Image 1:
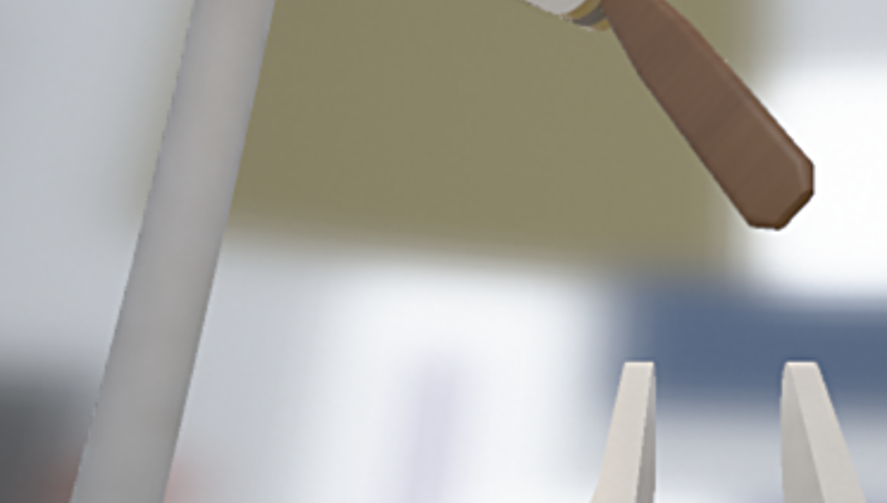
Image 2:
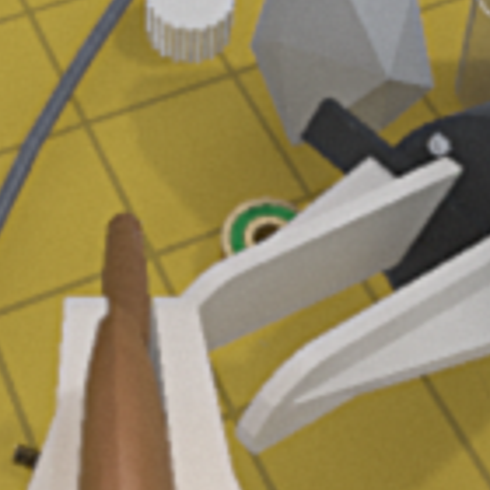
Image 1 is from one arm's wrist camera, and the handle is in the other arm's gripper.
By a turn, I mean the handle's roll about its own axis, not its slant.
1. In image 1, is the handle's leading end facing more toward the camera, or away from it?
Toward
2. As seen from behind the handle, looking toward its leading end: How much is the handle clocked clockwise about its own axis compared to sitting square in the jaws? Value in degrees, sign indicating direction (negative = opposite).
-4
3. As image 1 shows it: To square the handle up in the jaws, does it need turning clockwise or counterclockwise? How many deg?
Counterclockwise, 4°
